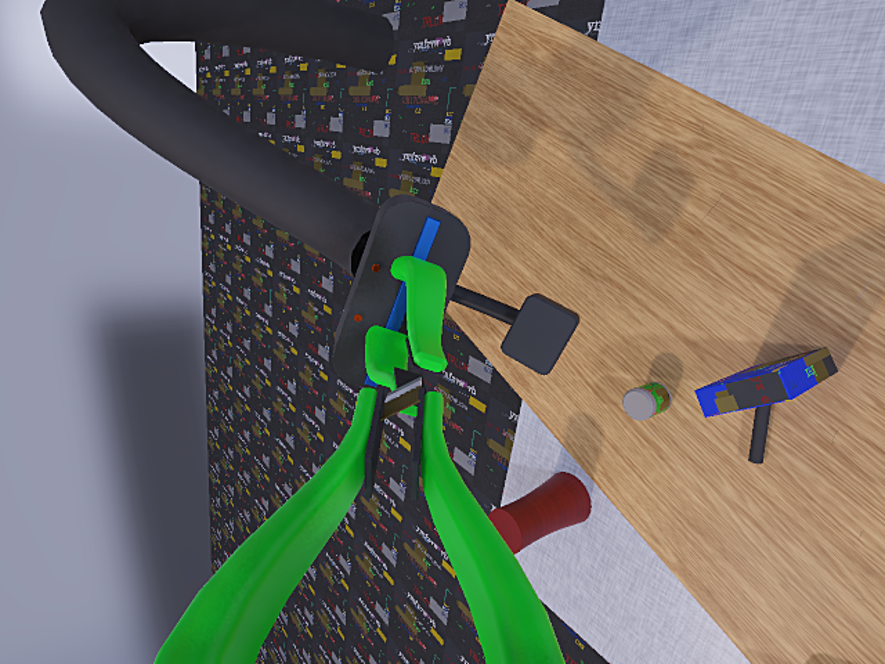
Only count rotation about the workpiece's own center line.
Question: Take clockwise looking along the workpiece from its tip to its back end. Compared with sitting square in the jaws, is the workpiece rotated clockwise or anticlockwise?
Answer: clockwise
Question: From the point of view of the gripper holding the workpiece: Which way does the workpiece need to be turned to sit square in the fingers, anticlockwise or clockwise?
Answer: clockwise
